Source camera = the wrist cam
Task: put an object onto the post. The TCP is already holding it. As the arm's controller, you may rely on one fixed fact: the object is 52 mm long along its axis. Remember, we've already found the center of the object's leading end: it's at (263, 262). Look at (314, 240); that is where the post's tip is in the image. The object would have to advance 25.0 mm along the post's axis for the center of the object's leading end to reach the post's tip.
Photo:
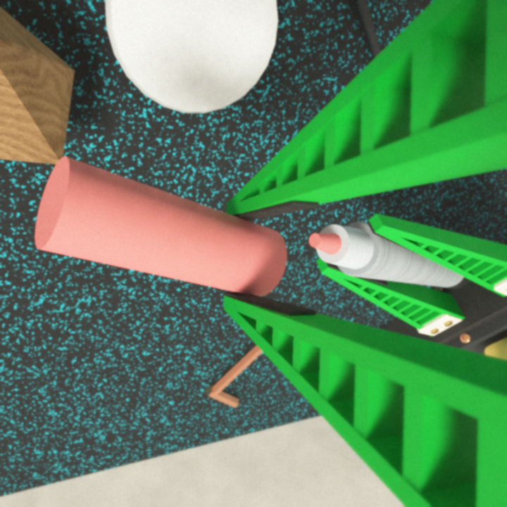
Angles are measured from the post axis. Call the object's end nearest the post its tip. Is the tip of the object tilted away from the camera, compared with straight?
No

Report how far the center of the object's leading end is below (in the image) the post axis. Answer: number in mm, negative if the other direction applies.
8.5

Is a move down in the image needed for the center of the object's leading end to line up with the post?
No

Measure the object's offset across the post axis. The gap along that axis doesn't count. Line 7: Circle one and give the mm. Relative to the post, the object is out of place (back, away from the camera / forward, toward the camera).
Forward, toward the camera, 3.7 mm

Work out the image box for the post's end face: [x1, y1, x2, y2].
[309, 233, 320, 246]

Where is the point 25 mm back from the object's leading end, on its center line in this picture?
(178, 238)

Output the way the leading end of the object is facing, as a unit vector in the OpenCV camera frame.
[0.76, 0.22, 0.61]

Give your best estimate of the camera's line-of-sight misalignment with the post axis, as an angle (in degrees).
36

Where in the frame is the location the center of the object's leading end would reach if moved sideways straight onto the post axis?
(258, 228)

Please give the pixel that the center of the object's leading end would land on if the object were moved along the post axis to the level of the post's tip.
(319, 269)
